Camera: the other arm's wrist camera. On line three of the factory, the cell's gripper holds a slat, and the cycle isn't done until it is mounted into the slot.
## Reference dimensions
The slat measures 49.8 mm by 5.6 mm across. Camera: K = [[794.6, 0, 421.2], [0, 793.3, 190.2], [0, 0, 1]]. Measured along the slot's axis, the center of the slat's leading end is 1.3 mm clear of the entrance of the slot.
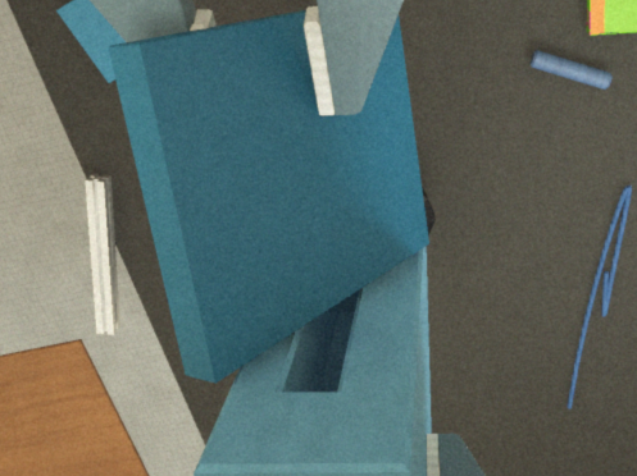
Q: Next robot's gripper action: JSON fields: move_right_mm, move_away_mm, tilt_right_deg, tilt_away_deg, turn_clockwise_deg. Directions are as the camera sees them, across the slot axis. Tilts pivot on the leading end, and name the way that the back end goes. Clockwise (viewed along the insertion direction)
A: {"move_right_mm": 1.4, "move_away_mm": 4.1, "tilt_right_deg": 5, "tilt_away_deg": -5, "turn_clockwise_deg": -31}
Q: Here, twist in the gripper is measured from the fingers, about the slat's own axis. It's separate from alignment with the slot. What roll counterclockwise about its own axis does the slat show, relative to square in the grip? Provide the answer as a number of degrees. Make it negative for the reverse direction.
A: -32
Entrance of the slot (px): [334, 295]
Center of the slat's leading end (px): [325, 300]
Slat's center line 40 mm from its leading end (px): [279, 34]
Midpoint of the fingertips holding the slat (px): [277, 108]
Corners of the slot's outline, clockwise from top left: [333, 232], [371, 231], [336, 388], [281, 389]
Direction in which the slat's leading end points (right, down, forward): [0.13, 0.95, 0.27]
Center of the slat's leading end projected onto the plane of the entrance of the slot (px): [326, 308]
